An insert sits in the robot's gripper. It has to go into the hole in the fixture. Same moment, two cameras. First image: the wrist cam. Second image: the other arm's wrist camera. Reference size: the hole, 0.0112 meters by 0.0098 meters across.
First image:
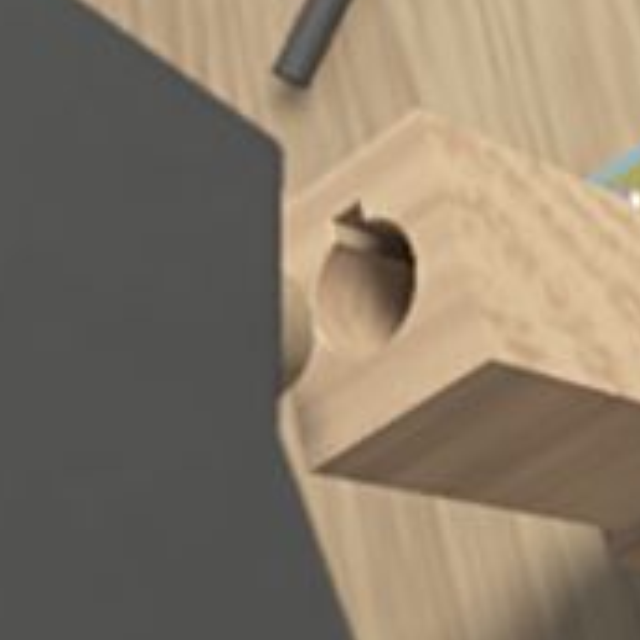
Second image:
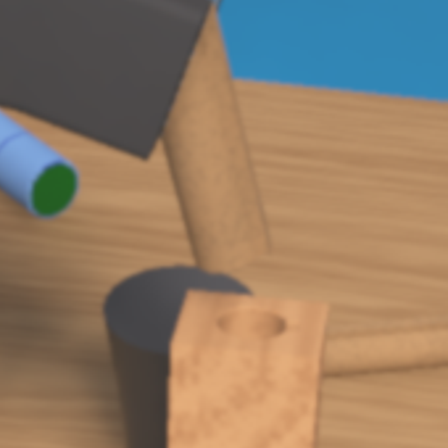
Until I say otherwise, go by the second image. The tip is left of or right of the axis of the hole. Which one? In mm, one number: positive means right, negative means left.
-3.9

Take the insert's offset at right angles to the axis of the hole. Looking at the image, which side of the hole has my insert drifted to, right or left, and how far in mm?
Left, 3.9 mm

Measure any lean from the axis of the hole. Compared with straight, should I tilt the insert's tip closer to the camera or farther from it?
Closer to the camera.

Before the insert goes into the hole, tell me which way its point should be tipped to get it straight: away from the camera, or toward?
Toward

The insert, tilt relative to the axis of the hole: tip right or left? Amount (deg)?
Right, 14°

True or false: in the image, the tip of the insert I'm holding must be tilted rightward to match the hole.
False

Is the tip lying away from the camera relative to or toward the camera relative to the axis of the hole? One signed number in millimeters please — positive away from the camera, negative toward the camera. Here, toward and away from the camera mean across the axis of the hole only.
+3.3
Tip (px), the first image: (254, 334)
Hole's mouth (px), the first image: (363, 287)
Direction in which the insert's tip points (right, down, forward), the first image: [0.40, 0.23, 0.88]
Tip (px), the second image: (227, 253)
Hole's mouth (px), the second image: (252, 322)
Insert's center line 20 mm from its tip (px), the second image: (195, 129)
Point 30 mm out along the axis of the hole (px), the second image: (263, 114)
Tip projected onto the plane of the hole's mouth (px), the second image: (224, 311)
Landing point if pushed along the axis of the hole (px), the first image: (346, 358)

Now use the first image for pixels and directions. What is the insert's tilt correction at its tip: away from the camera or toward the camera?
The tip needs 18° toward the camera.

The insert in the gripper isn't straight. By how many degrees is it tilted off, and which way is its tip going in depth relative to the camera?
18°, tip away from the camera
